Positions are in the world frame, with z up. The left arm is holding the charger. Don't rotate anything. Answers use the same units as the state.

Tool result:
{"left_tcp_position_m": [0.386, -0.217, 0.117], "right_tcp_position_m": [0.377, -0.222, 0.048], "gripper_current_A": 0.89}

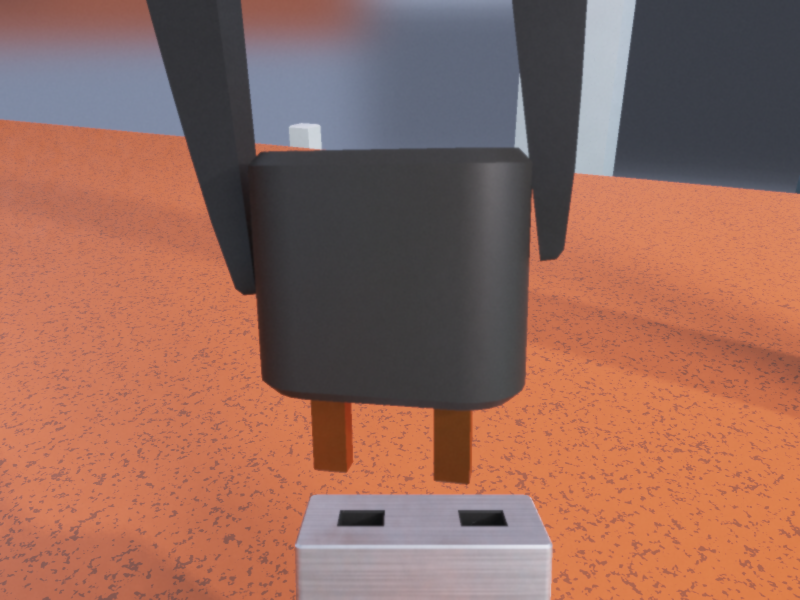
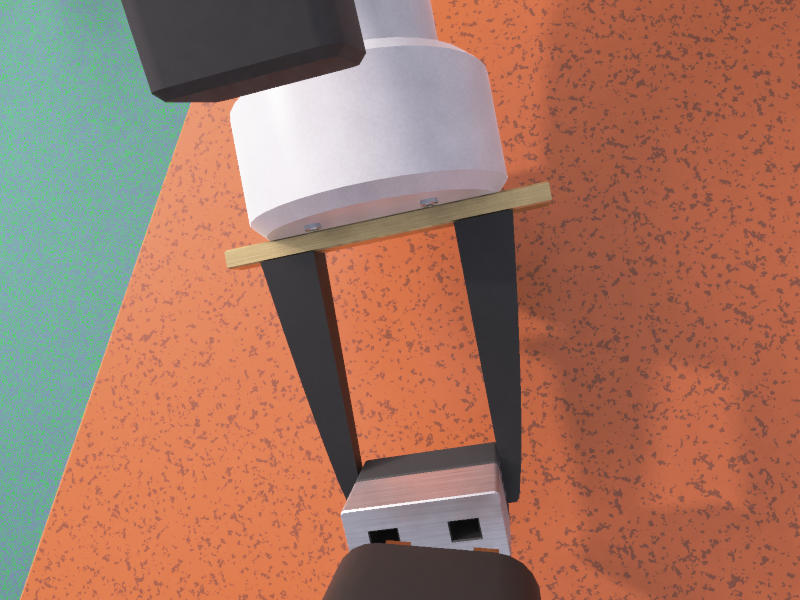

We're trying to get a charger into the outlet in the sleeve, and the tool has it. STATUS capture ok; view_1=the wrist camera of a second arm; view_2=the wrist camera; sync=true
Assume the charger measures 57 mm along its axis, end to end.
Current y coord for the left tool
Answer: -0.217 m

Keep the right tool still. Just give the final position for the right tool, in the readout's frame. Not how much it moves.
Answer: [0.377, -0.222, 0.048]
